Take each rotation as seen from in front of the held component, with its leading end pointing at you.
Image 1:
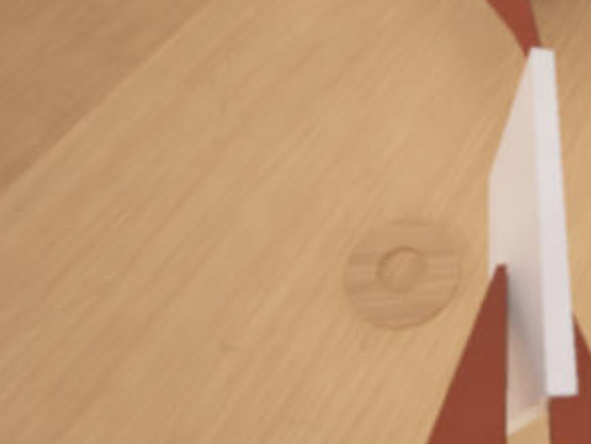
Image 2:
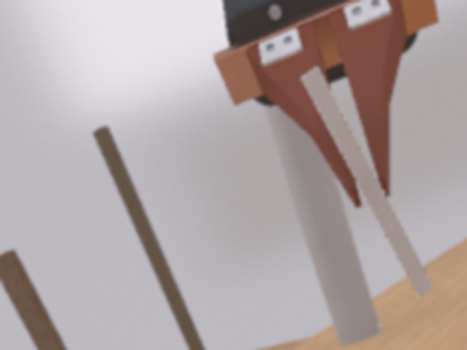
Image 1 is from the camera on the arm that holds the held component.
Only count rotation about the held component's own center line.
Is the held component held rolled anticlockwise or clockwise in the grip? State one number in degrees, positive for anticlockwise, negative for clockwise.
12
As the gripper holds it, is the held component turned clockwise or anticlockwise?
anticlockwise
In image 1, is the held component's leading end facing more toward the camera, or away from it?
away
